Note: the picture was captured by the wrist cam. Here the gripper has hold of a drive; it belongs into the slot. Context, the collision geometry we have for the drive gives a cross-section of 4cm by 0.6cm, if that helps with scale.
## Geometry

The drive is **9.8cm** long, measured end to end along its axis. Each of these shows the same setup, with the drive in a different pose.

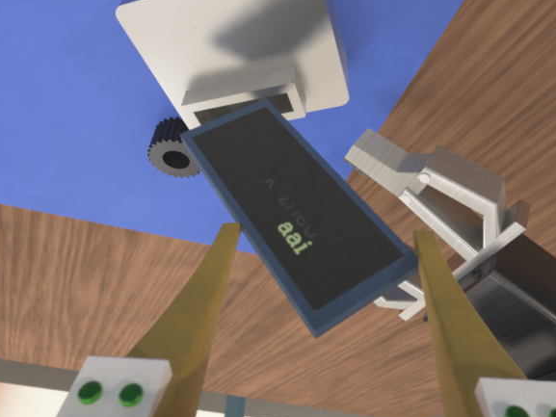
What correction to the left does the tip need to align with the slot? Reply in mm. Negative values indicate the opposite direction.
-7

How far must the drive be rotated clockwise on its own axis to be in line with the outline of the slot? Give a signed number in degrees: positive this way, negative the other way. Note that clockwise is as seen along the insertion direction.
-15

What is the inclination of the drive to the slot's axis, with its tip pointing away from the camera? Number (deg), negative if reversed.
12
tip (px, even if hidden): (225, 120)
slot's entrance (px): (243, 111)
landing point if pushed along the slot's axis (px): (229, 101)
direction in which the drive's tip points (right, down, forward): [-0.54, -0.63, 0.55]

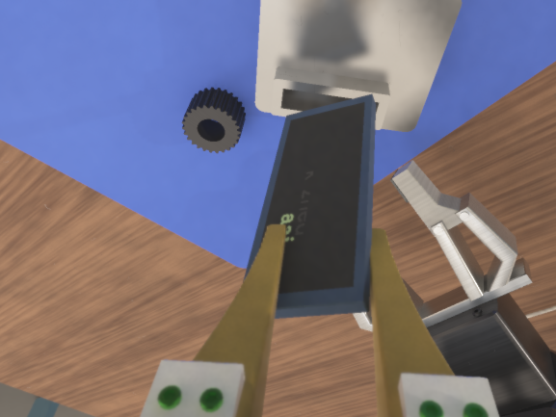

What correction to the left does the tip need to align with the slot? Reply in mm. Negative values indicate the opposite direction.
0

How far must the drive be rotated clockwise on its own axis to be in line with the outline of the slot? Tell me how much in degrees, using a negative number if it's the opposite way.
29

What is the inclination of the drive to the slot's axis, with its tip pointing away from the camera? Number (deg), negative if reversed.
-3
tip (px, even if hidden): (330, 109)
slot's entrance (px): (329, 105)
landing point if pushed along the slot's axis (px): (330, 96)
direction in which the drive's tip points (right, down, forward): [0.13, -0.72, 0.68]

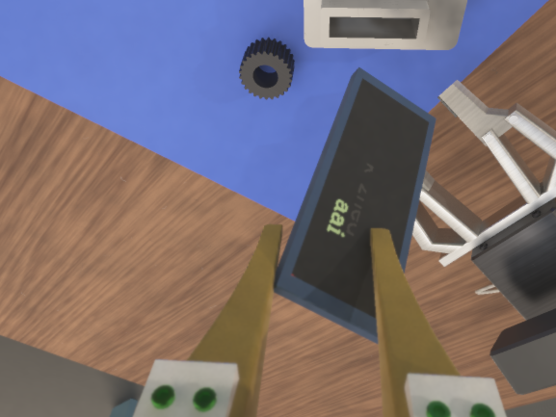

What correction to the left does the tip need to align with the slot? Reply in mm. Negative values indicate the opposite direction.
5

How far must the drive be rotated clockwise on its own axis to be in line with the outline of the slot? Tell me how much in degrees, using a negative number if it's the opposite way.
-30

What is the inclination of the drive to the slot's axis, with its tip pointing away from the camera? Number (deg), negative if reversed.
-7
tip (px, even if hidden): (394, 96)
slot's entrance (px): (373, 28)
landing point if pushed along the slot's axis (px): (385, 36)
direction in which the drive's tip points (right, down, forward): [0.30, -0.79, 0.54]
